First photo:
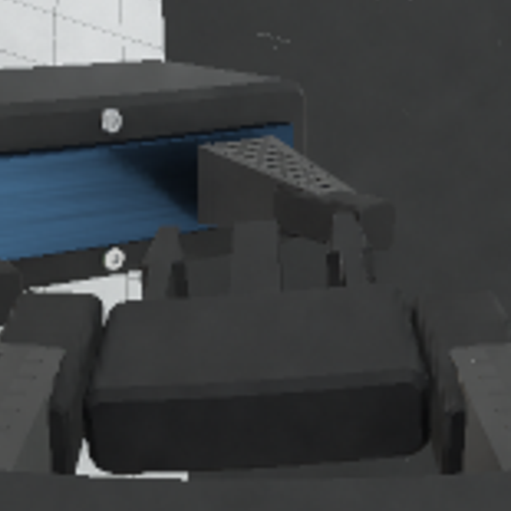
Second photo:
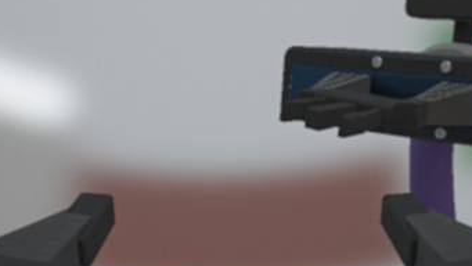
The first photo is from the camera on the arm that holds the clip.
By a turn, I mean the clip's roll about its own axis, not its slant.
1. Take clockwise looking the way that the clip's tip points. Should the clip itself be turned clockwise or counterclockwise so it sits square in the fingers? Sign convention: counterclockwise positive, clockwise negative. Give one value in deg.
-5
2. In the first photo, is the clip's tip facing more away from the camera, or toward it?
Away
